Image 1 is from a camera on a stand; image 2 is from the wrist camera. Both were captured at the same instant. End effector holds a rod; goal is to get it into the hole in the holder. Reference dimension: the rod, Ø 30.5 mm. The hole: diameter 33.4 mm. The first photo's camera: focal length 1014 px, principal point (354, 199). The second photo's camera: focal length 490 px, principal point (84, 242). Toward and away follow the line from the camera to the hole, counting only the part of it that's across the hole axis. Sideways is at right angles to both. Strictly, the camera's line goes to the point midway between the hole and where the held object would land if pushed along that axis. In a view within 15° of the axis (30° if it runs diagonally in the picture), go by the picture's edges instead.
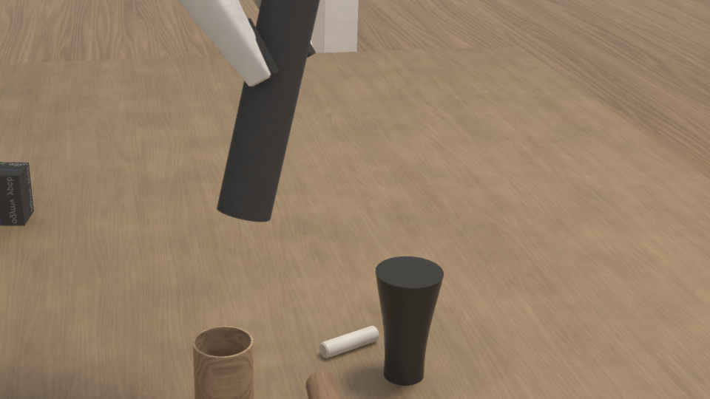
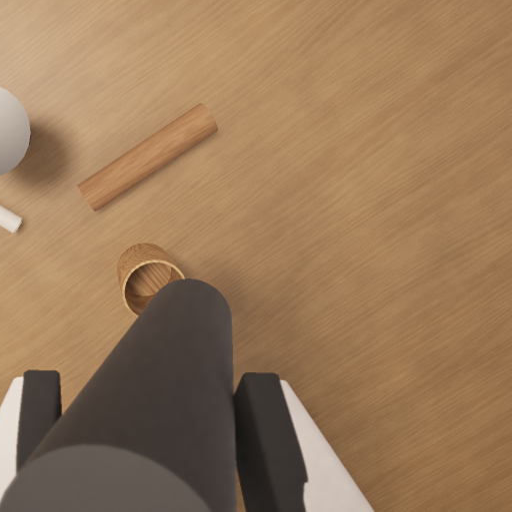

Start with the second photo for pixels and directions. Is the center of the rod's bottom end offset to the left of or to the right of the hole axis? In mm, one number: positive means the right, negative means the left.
7.7
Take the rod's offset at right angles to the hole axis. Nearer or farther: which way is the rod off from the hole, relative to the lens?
Nearer
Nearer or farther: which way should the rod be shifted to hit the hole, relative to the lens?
Farther
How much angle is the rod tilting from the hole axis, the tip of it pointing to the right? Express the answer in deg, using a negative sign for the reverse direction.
11
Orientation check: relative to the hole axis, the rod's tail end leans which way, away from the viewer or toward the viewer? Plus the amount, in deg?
toward, 13°
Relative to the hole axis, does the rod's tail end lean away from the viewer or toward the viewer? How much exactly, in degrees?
toward, 13°
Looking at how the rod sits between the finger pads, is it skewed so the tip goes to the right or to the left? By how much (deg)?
right, 16°
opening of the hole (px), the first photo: (223, 341)
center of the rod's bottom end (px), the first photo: (243, 213)
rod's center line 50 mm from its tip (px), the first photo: (262, 126)
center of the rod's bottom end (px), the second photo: (189, 319)
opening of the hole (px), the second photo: (154, 291)
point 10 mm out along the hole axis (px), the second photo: (157, 297)
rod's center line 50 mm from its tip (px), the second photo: (174, 362)
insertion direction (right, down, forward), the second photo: [0.00, -0.19, 0.98]
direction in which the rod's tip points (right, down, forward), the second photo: [0.28, -0.08, 0.96]
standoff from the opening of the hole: 87.3 mm
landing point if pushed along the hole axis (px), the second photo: (156, 264)
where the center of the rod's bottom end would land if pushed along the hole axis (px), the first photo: (245, 347)
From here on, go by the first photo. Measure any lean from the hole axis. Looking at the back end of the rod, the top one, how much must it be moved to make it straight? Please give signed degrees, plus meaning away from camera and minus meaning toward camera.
-11°
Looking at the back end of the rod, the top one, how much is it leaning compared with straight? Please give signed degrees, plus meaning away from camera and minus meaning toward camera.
+11°
